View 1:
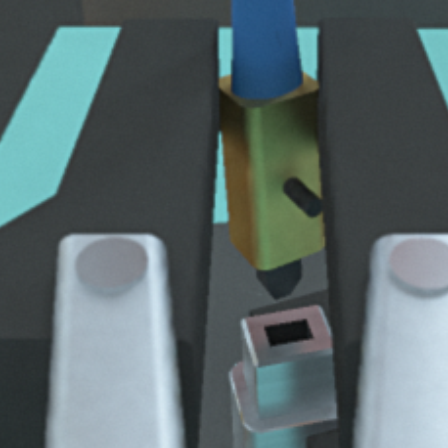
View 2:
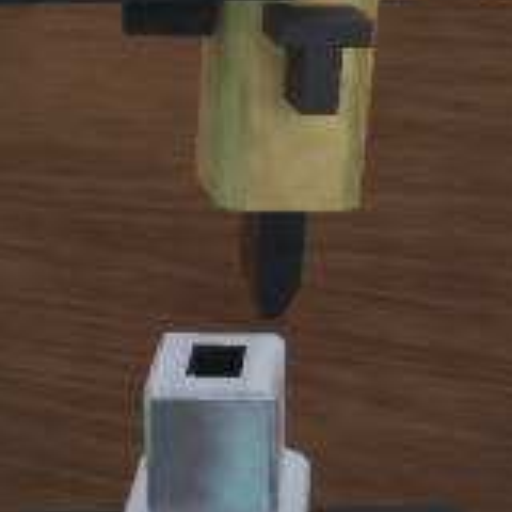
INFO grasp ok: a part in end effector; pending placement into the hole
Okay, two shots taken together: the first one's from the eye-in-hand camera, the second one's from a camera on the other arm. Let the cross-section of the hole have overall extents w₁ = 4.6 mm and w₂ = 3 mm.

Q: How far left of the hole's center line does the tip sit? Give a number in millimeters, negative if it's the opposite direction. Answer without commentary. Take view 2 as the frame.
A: -2.8
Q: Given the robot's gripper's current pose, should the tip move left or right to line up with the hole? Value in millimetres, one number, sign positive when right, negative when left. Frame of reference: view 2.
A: -2.8
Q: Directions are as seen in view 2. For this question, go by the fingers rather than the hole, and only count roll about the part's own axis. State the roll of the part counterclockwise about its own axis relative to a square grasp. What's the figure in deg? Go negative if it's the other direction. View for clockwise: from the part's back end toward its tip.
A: +28
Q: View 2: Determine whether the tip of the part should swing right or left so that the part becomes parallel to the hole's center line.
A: right
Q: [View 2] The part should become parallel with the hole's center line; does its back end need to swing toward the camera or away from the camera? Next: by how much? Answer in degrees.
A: toward, 1°
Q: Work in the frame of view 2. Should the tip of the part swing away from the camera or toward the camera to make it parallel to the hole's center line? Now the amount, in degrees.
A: away, 1°
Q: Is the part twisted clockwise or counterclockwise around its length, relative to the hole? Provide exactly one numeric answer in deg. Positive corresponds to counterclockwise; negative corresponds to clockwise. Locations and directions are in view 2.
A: +15
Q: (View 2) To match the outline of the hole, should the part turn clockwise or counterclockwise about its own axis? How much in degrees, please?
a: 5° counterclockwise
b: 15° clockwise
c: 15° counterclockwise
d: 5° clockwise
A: b
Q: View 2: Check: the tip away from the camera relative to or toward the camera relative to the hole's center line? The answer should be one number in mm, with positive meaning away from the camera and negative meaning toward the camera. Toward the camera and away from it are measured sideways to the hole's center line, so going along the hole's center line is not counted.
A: -0.1
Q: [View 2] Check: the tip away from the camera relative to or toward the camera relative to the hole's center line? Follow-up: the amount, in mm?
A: toward, 0.1 mm
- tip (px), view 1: (280, 294)
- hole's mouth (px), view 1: (288, 332)
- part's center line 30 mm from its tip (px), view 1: (264, 31)
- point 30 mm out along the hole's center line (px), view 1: (283, 81)
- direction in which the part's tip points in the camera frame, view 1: [0.06, 0.90, 0.43]
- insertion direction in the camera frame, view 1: [0.03, 0.87, 0.49]
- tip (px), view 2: (267, 313)
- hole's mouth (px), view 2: (216, 360)
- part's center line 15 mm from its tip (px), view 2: (287, 25)
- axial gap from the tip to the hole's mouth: 2.7 mm
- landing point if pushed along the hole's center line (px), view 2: (267, 360)
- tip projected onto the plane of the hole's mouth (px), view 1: (280, 314)
